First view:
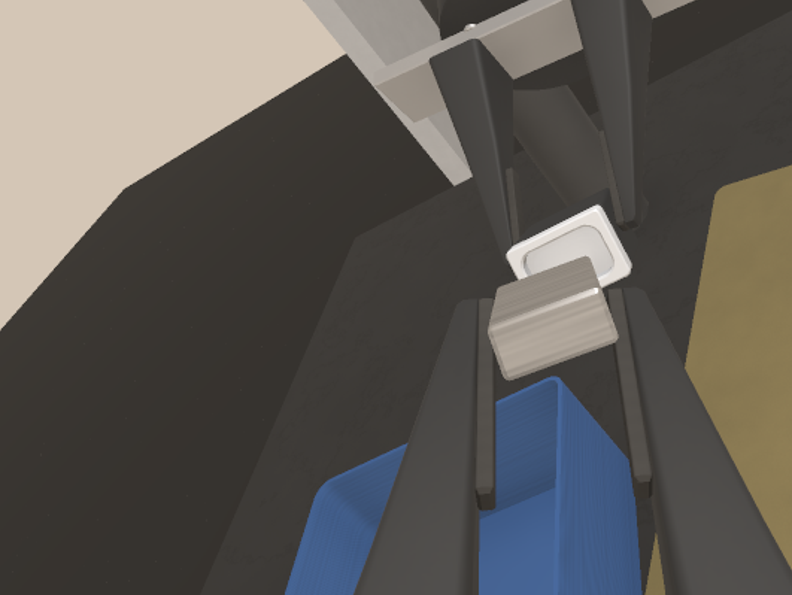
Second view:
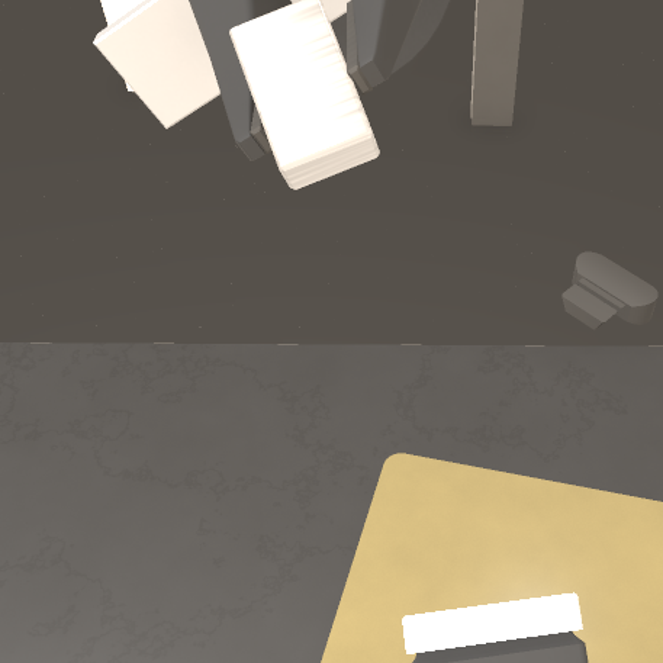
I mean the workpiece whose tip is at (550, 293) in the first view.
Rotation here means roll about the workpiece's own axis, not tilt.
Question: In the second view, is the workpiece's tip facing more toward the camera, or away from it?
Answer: toward
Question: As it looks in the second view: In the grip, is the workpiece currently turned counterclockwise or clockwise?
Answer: clockwise
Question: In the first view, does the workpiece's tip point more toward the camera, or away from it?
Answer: away
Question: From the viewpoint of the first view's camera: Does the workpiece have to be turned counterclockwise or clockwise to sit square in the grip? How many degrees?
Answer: clockwise, 16°
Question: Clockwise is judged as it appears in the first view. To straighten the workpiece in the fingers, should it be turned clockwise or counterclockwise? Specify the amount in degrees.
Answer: clockwise, 16°
